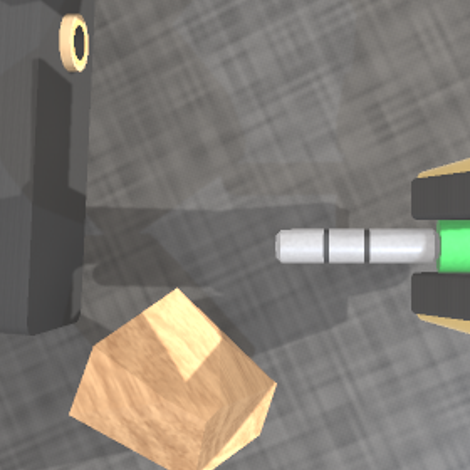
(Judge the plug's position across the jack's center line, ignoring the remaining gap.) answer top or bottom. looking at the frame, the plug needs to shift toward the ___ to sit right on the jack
top
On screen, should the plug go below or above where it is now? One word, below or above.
above
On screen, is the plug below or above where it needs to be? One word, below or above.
below
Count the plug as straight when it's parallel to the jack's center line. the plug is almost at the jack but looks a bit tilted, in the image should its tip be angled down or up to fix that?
its tip should be angled up.
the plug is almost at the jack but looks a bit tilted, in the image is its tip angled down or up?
its tip is angled down.
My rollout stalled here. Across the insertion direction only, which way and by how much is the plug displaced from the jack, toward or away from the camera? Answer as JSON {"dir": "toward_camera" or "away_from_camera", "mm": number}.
{"dir": "toward_camera", "mm": 5.7}
